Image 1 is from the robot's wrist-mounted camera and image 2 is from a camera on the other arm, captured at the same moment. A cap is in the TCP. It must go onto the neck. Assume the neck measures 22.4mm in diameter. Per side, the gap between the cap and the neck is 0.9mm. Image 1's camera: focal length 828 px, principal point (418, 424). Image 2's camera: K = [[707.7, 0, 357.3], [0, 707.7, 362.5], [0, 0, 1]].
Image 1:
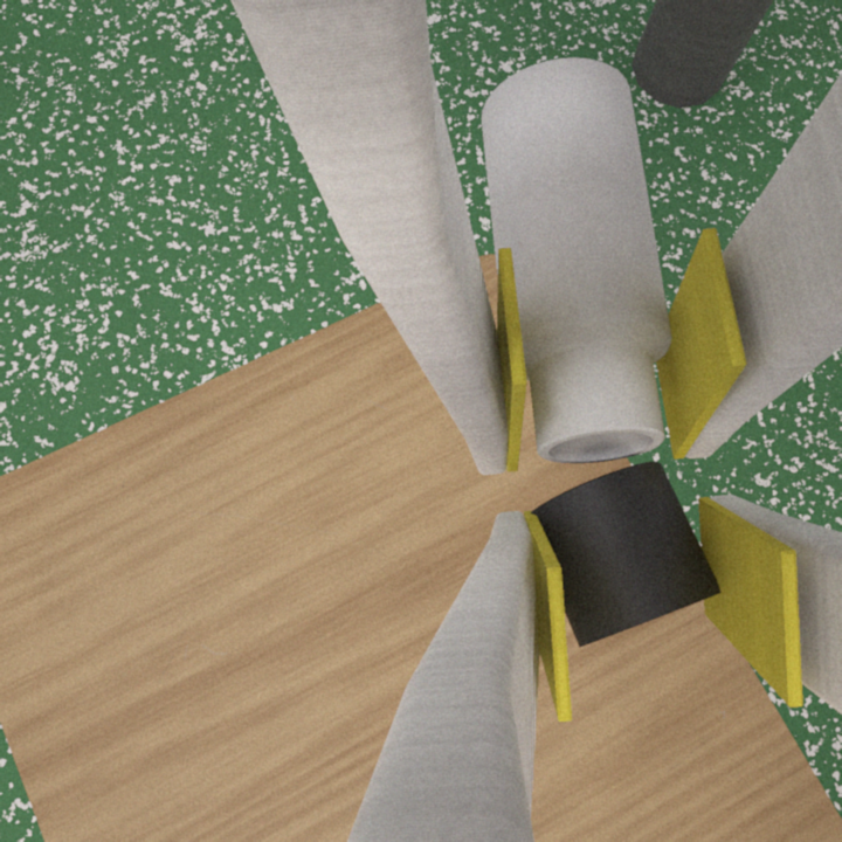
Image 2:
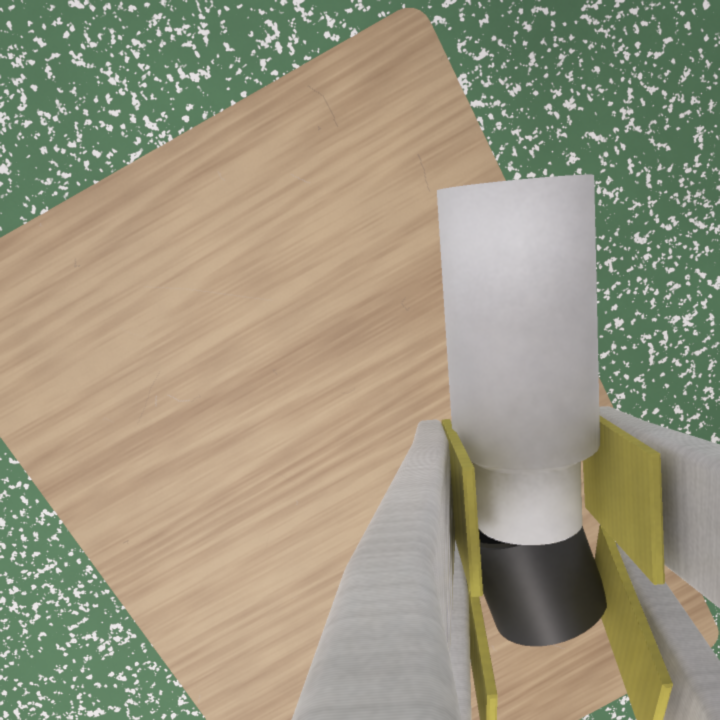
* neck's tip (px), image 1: (600, 447)
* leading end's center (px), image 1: (592, 491)
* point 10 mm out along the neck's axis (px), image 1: (607, 502)
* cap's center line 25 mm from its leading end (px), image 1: (648, 616)
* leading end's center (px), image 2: (515, 515)
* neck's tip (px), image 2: (528, 522)
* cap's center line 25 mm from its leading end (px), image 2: (549, 605)
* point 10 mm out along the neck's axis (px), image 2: (530, 565)
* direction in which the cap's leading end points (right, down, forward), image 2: [-0.37, -0.91, -0.18]
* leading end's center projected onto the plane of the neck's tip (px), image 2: (514, 496)
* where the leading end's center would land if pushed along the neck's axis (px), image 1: (589, 467)
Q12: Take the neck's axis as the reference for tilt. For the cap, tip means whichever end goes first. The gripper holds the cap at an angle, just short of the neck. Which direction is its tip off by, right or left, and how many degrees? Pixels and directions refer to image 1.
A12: Left, 16 degrees
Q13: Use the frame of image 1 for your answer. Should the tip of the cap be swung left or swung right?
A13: It should be swung right.
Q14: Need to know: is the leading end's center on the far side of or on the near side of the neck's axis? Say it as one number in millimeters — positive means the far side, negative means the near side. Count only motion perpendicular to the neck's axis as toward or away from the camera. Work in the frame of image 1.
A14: 14.4
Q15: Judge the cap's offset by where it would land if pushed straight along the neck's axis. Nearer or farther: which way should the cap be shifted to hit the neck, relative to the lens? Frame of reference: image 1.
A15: Nearer
